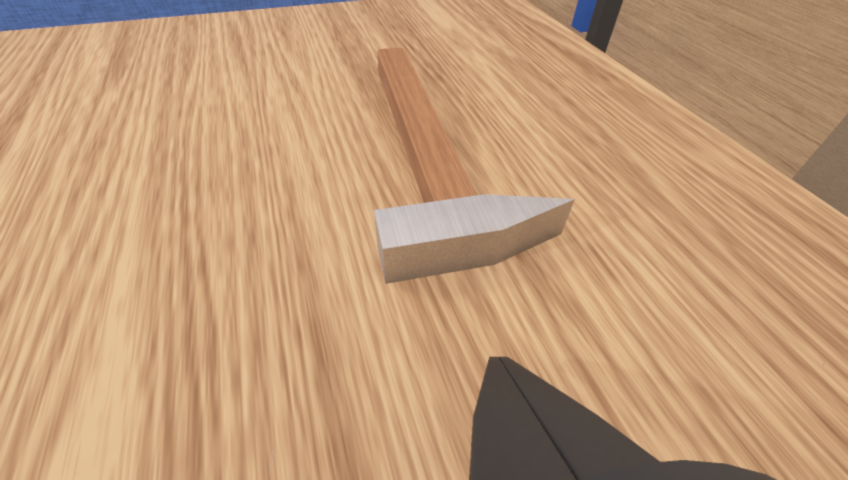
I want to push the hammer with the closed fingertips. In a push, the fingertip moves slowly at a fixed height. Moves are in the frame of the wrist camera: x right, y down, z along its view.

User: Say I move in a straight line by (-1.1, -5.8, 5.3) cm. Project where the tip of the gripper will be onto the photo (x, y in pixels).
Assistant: (456, 213)

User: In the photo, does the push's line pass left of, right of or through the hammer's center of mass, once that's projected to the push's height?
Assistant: Through it

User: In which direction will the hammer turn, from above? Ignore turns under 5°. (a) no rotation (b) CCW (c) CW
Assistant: a

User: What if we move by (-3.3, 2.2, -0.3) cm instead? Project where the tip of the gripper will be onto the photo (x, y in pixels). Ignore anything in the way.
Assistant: (406, 422)

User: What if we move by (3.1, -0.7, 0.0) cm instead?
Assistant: (582, 340)

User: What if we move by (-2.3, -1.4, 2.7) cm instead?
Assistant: (433, 310)

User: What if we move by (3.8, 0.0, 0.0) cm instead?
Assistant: (600, 361)
